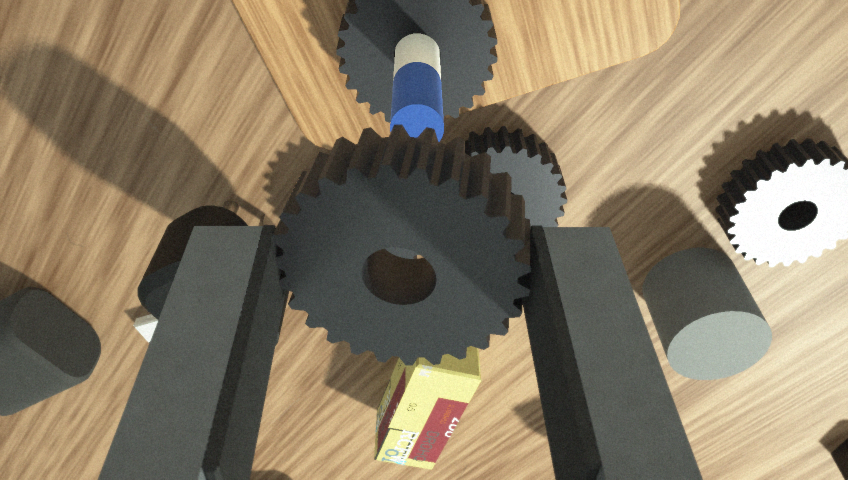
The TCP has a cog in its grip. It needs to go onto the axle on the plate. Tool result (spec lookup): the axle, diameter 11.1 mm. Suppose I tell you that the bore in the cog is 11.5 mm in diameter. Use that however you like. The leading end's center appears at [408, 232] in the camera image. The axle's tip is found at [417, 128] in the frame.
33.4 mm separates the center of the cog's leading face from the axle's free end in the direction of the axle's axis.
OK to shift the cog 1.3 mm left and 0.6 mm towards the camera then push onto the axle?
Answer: No. That move goes the wrong way. Tilt the cog's tail end 7° right, pivoting on its leading end. Move the cog 1.3 mm right and 0.6 mm towards the camera. Then slide it straight on.
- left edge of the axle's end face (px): [389, 128]
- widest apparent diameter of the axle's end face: 54 px
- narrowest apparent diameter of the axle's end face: 48 px
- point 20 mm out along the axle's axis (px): [416, 183]
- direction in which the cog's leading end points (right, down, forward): [0.12, -0.61, 0.78]
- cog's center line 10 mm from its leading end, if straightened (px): [408, 272]
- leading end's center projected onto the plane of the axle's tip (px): [410, 131]
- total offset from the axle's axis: 1.4 mm
